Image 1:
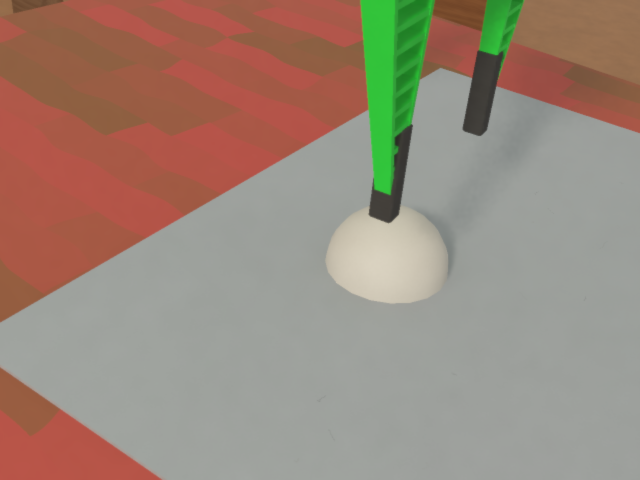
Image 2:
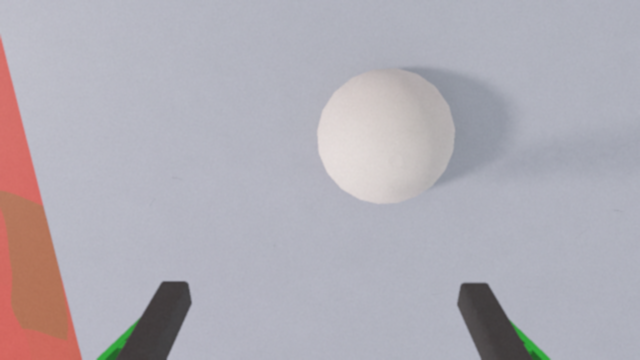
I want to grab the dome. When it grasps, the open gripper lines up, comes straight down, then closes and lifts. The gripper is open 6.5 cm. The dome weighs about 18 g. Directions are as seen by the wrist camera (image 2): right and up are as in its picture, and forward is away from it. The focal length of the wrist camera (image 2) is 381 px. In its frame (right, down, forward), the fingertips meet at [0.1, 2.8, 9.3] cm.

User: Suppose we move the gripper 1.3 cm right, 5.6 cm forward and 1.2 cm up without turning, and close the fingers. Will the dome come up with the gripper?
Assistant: No
